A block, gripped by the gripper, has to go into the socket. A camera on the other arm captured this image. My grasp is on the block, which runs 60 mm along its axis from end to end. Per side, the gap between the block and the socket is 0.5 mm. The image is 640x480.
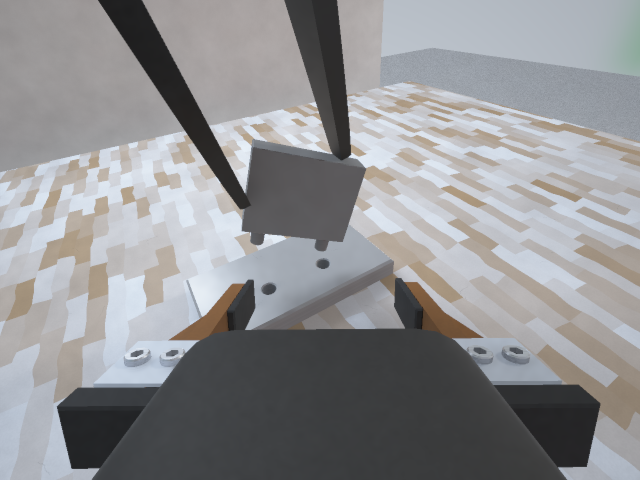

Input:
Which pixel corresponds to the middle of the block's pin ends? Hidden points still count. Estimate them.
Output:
(289, 245)

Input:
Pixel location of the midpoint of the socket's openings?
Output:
(297, 275)

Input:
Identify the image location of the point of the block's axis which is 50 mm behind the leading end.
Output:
(306, 170)

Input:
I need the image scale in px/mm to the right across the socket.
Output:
1.5

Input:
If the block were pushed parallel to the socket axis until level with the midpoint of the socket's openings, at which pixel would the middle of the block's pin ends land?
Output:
(293, 271)

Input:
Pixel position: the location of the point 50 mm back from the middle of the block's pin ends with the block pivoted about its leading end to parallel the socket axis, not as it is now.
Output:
(277, 173)

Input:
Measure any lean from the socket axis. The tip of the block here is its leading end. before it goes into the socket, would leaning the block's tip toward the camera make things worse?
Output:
yes

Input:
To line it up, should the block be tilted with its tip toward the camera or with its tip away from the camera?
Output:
Tilt it 6.2° with its tip away from the camera.

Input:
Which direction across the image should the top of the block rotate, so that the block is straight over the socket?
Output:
Left

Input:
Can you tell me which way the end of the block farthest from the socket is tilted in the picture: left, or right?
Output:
Right

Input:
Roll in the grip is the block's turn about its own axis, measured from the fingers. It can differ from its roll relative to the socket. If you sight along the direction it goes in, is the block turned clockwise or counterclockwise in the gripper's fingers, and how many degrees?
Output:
Clockwise, 12.7 degrees

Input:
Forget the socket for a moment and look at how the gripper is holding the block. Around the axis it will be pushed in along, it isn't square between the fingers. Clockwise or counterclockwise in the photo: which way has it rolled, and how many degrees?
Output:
clockwise, 12.7 degrees

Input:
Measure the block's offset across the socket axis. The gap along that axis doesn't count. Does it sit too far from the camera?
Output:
Yes.

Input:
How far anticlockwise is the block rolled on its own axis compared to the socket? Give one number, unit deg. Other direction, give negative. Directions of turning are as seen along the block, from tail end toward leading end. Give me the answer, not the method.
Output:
-20.2

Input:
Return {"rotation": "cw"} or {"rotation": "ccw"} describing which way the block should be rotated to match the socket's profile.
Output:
{"rotation": "ccw"}
